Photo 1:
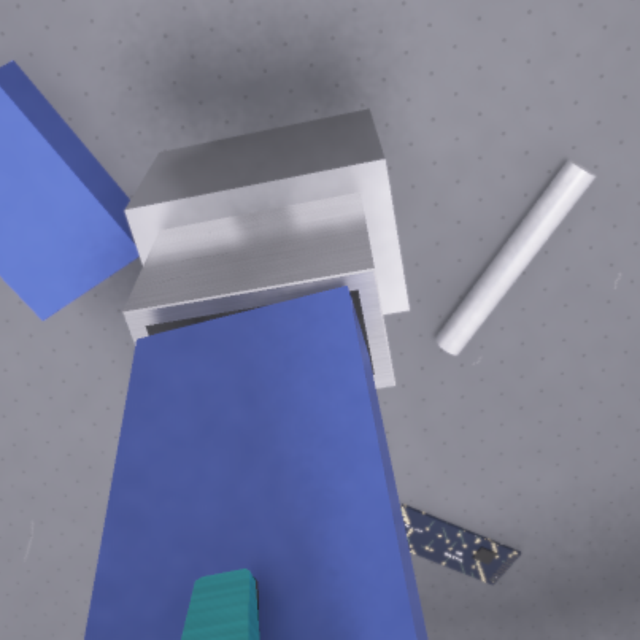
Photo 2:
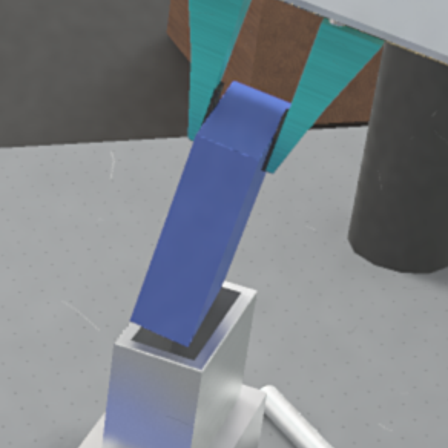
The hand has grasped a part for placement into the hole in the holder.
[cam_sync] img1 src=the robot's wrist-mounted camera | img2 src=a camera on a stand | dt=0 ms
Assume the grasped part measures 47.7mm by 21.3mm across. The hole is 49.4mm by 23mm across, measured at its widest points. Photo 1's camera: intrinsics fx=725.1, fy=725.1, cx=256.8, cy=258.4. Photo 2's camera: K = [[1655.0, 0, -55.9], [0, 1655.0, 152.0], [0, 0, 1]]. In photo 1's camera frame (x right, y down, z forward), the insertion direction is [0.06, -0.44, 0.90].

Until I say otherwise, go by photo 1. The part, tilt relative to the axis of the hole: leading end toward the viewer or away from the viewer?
Toward
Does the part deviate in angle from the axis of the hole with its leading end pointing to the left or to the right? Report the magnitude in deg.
5° left
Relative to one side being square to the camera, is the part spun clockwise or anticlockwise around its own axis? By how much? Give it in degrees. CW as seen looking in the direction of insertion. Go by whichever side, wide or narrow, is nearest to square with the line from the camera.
17° anticlockwise
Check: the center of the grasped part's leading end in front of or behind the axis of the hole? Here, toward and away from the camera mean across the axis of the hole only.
In front
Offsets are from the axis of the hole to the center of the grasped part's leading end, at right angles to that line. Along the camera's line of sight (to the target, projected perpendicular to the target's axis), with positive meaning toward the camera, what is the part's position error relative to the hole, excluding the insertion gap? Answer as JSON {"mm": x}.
{"mm": 3.8}
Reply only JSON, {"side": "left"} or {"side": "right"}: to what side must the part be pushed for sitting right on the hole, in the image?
{"side": "right"}
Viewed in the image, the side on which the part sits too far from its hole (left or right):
Left
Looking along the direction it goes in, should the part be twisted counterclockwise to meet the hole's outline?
No.
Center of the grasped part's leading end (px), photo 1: (254, 346)
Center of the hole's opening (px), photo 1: (260, 350)
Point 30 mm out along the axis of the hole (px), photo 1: (251, 435)
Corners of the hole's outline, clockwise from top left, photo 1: (145, 325), (358, 289), (374, 374), (172, 405)
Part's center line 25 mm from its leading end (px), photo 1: (256, 433)
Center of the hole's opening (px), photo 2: (187, 315)
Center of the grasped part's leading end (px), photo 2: (177, 301)
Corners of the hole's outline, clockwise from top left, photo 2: (181, 274), (241, 292), (194, 360), (130, 340)
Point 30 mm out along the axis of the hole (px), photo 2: (198, 241)
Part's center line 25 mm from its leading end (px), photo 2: (199, 243)
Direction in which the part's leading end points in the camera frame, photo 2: [-0.22, 0.84, 0.50]
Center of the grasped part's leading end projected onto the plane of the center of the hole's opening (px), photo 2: (176, 312)
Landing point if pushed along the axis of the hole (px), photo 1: (255, 335)
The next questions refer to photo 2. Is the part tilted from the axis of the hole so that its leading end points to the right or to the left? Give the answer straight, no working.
Left
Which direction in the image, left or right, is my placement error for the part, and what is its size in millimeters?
Left, 4.0 mm
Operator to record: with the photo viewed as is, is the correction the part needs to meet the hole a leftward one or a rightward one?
Rightward
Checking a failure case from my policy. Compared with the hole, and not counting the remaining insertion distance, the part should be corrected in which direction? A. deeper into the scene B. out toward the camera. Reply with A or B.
B
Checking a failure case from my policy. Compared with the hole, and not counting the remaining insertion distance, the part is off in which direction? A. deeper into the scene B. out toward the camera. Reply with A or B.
A
